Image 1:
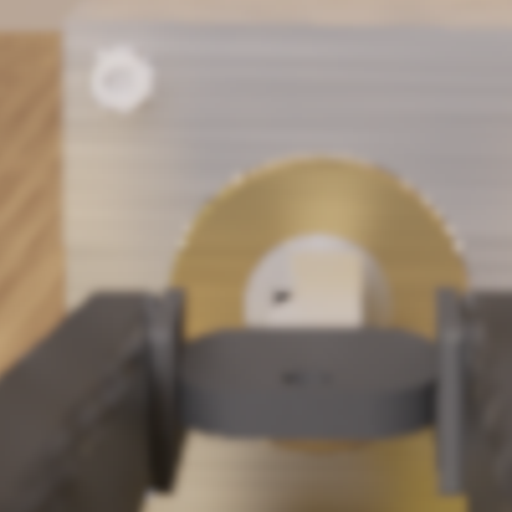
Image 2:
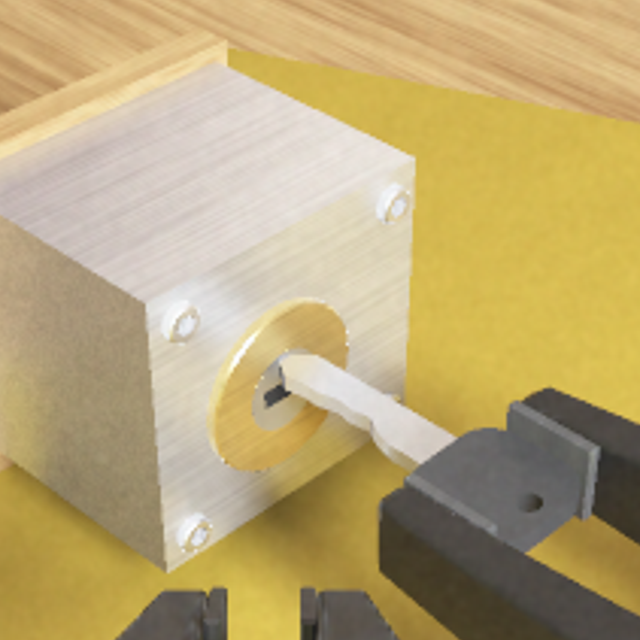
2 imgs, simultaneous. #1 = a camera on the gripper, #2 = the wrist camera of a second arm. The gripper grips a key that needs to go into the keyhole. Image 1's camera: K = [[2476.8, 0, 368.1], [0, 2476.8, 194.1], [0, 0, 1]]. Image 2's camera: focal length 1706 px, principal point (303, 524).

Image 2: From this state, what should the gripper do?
Shift the key 3.1 mm toward the bottom of the picture and 3.4 mm further from the camera. Then slide it straight in.

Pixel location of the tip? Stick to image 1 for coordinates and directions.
(319, 261)

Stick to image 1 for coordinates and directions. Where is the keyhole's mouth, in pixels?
(318, 308)

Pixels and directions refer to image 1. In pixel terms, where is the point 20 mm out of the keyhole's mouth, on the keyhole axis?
(314, 363)

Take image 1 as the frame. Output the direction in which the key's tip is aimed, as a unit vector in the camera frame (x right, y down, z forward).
[0.00, -0.20, 0.98]

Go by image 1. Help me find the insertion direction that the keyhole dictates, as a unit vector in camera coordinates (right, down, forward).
[0.00, -0.20, 0.98]

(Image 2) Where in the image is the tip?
(285, 365)

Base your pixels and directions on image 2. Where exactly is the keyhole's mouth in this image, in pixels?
(284, 389)

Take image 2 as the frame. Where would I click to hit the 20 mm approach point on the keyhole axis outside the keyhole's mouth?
(379, 447)

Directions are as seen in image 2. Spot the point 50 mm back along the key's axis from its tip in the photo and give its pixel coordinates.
(541, 520)

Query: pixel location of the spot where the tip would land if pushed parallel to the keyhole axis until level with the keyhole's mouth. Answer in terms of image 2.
(284, 365)

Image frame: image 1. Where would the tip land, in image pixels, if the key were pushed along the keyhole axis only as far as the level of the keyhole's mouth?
(319, 261)

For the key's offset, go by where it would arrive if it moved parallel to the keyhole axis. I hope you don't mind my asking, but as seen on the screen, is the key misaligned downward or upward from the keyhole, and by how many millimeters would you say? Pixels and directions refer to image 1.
Upward, 4.6 mm

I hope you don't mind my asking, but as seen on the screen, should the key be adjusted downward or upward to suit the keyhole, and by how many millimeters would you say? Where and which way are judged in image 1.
Downward, 4.6 mm
